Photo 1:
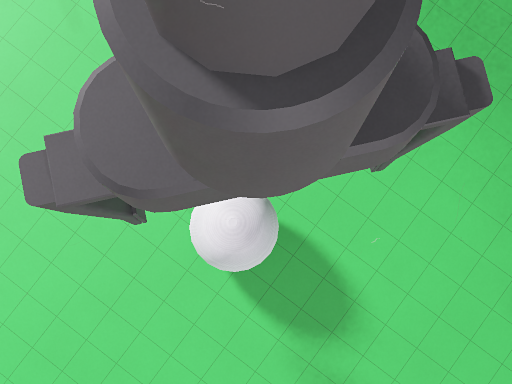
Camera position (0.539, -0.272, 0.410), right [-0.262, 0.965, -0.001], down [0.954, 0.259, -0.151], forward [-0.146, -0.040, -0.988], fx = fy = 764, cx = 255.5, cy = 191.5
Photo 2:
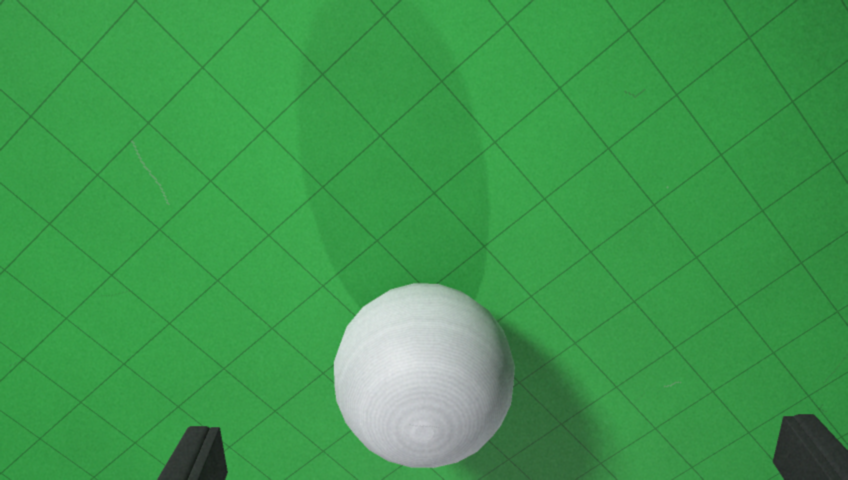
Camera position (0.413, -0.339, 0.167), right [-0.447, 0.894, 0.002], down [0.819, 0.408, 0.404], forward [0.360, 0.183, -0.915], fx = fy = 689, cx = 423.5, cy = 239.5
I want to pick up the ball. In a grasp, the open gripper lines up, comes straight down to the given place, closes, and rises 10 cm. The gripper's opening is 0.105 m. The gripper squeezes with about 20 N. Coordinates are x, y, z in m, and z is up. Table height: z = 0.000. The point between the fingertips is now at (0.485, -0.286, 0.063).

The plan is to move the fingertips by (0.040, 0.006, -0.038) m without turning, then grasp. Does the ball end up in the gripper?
No.

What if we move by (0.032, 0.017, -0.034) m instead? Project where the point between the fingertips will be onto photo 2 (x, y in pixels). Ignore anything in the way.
(482, 465)

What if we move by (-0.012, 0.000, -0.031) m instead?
(511, 312)

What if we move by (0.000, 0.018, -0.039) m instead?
(546, 363)
